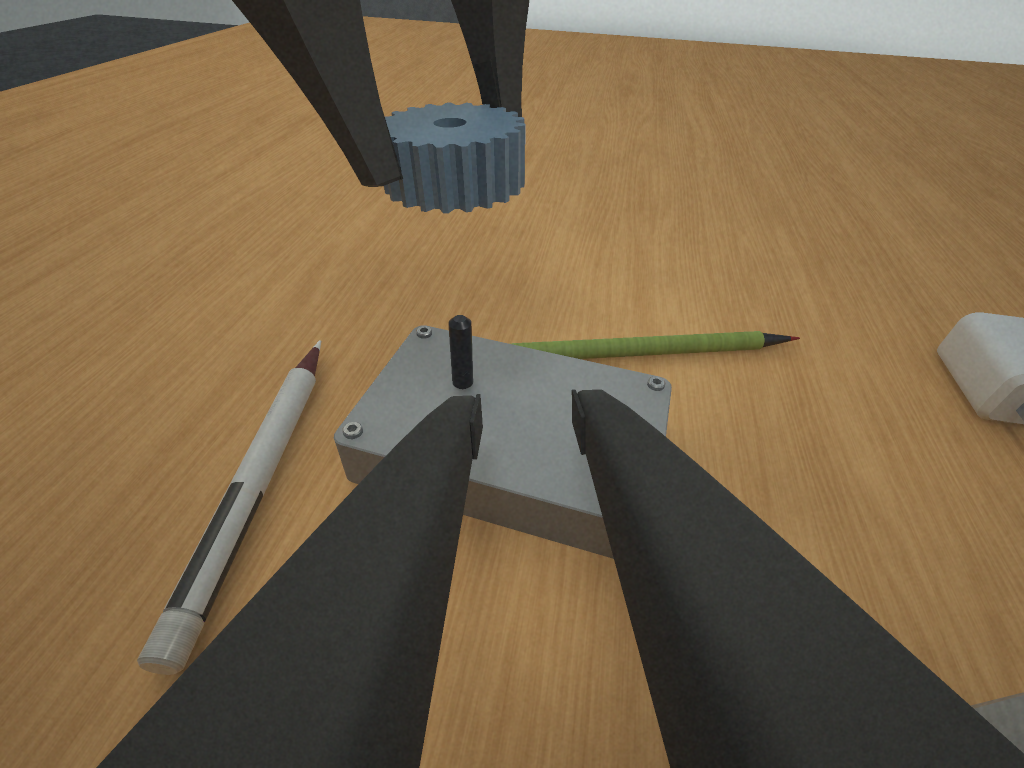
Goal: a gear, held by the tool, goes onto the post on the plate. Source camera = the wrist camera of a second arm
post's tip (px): (459, 318)
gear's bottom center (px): (455, 183)
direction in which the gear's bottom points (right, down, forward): [0.01, 0.72, 0.69]
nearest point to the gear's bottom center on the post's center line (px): (453, 191)
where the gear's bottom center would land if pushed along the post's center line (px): (460, 309)
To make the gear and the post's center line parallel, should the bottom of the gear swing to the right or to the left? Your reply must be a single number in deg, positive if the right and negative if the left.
-2
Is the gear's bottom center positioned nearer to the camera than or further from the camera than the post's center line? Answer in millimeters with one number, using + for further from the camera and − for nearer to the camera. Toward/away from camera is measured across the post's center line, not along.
+4.7
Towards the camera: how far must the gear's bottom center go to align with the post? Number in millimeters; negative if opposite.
+4.7
